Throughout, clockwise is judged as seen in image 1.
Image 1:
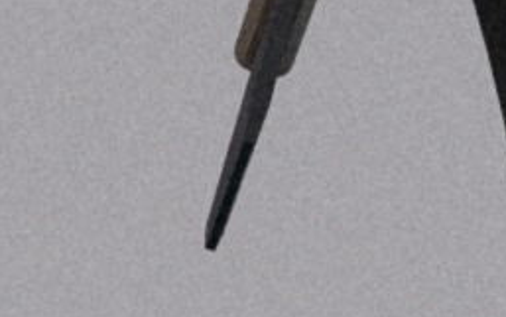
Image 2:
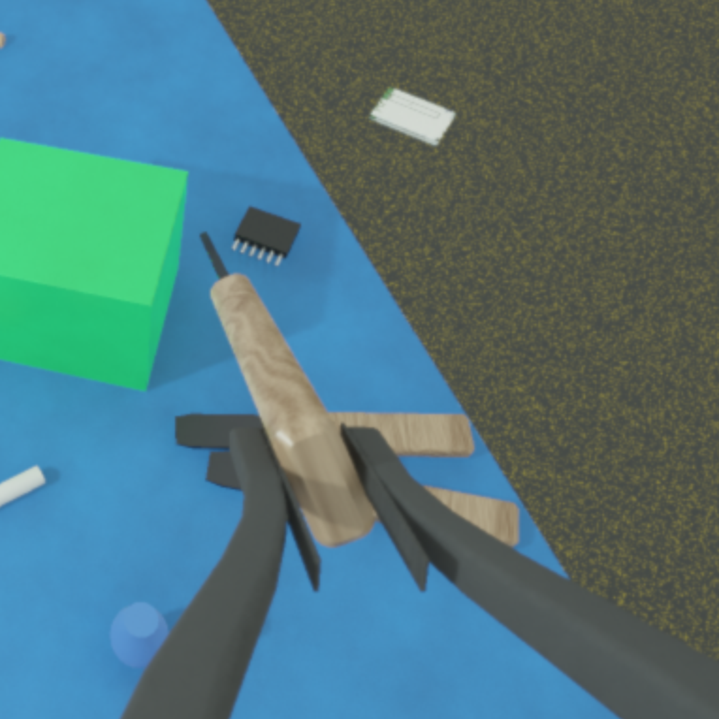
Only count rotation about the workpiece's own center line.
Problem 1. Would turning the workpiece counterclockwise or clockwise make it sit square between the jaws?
Counterclockwise
